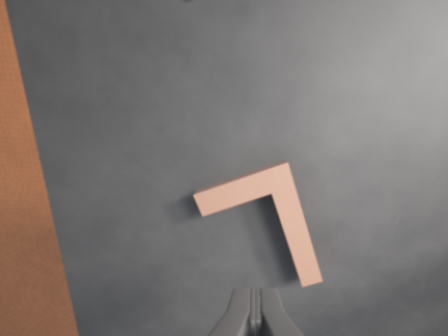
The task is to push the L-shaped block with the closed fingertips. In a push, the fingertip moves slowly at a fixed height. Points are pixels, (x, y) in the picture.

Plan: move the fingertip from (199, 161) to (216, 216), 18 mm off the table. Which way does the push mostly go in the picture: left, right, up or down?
down

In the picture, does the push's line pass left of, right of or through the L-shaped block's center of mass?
Left of it

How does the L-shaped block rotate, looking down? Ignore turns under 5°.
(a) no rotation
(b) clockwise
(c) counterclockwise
c
